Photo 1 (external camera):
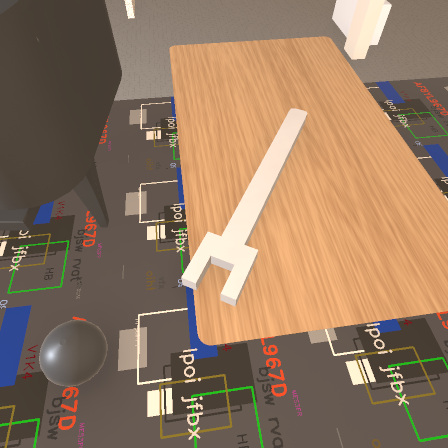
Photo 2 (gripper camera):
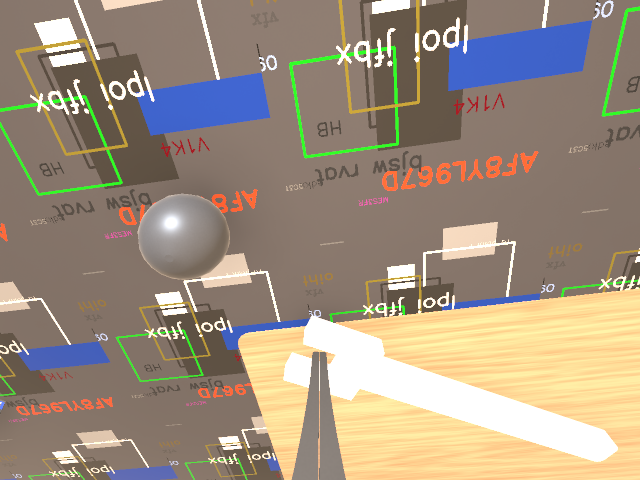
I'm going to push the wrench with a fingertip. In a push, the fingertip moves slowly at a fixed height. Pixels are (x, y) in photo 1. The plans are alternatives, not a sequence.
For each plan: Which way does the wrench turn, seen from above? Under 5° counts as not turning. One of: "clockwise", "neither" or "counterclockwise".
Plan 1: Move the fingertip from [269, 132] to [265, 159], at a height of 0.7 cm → neither
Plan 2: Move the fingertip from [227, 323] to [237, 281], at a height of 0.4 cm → neither
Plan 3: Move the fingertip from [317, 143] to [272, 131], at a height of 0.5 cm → counterclockwise
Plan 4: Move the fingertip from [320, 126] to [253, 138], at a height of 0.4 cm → counterclockwise
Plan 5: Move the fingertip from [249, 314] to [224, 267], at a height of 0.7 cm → clockwise
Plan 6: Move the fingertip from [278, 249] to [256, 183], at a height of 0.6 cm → neither
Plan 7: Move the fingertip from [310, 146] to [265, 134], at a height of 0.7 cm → counterclockwise
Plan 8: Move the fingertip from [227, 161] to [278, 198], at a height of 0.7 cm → clockwise
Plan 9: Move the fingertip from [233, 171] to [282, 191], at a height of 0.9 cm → clockwise
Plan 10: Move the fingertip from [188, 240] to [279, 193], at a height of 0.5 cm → counterclockwise
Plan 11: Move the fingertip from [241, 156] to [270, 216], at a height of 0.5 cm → neither
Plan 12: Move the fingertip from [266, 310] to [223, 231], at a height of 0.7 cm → clockwise
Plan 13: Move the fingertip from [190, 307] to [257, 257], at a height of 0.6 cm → counterclockwise
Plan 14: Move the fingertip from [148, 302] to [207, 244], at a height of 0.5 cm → neither
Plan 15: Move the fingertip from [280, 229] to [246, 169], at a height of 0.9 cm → neither
